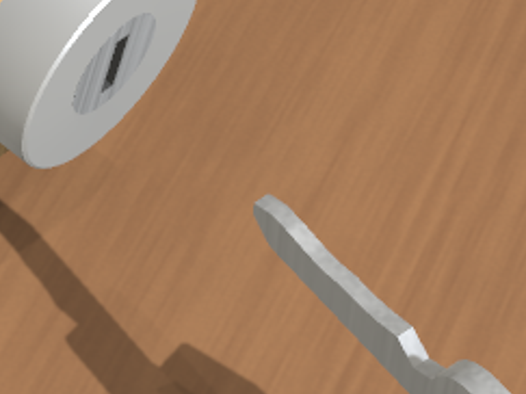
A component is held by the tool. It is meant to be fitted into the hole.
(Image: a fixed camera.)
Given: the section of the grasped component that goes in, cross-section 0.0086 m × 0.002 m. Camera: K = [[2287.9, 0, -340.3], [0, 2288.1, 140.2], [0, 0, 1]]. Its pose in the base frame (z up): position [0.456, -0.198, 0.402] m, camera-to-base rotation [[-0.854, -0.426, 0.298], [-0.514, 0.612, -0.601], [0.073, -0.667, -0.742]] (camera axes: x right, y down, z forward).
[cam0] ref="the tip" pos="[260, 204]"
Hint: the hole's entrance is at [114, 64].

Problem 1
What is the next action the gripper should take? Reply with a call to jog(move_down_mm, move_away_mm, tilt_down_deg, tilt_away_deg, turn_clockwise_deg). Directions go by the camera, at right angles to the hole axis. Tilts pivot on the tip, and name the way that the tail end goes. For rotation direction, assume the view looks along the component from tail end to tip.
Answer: jog(-2.8, 6.5, -9, 8, 17)
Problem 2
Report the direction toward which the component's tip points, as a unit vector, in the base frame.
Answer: [0.88, -0.47, 0.00]
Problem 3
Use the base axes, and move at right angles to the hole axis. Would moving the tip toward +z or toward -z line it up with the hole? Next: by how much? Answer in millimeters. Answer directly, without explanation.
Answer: 3 mm -z
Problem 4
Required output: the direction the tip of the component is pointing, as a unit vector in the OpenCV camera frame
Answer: [-0.51, -0.67, 0.54]
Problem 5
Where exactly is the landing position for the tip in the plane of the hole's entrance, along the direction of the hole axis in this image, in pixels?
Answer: [84, 72]
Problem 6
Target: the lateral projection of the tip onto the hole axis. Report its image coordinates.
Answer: [288, 193]
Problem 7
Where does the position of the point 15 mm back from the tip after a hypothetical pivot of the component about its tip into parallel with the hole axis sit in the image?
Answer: [370, 286]
